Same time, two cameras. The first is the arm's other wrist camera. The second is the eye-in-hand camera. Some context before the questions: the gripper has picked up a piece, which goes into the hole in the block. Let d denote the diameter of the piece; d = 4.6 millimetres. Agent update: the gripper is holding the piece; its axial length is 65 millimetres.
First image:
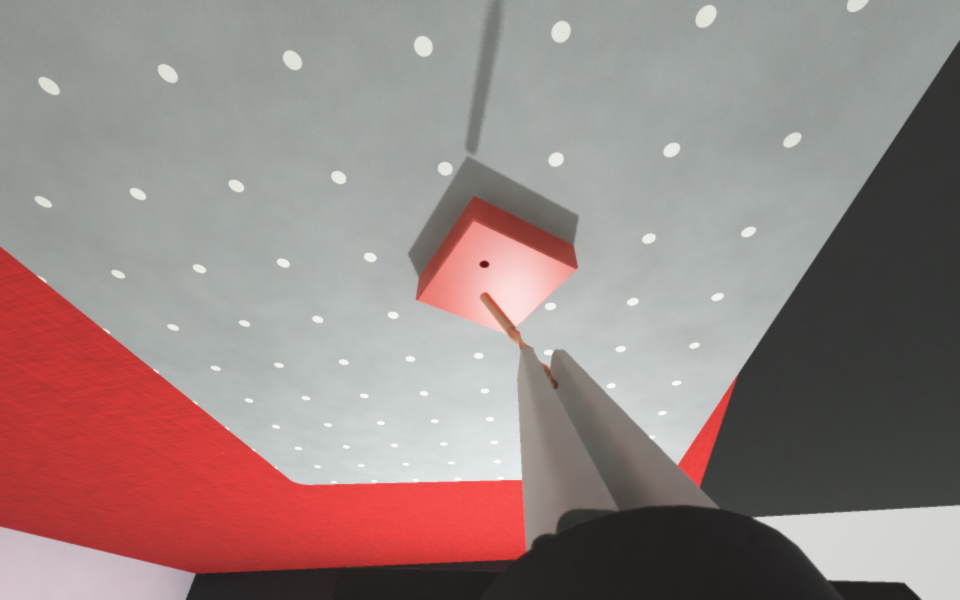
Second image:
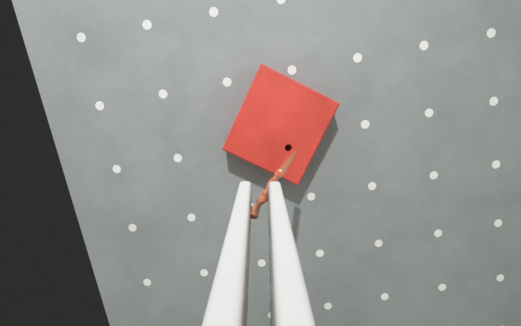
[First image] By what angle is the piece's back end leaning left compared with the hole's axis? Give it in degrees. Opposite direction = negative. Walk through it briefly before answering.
Leading end at [484, 296]
50 mm back along its center line: [535, 360]
If it were straight, that would be at [483, 392]
The difference has a component of 50.9 px right
At about 2.67 px/mm, that's 50.9 / 2.67 = 19.1 mm
Its back end leans asin(19.1 / 50) = 22° that way, so its leading end points left
Answer: -22
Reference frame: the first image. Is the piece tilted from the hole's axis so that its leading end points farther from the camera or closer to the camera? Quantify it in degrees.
farther, 17°
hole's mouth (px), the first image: [484, 264]
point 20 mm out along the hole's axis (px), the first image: [484, 294]
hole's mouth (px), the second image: [288, 147]
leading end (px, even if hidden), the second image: [293, 152]
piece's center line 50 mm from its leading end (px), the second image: [265, 195]
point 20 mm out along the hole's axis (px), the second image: [292, 149]
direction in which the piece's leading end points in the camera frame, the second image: [0.36, -0.42, 0.84]
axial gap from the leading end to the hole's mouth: 22.8 mm
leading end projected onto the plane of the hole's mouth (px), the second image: [288, 150]
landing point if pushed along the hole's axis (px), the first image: [484, 262]
